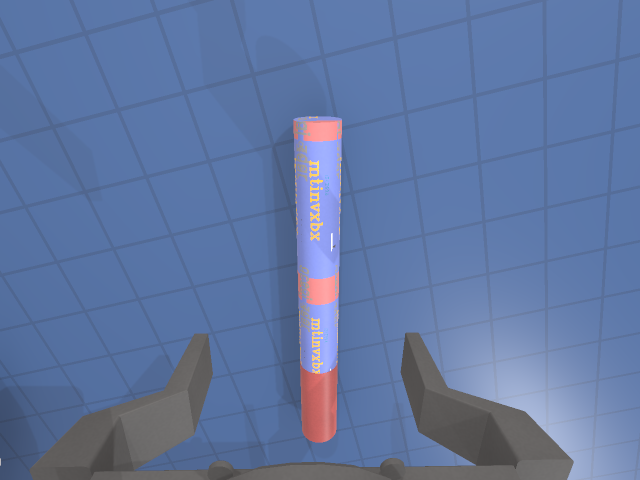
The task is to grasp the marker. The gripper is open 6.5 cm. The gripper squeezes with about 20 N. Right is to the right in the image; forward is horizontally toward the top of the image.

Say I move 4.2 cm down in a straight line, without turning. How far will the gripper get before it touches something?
About 3.6 cm
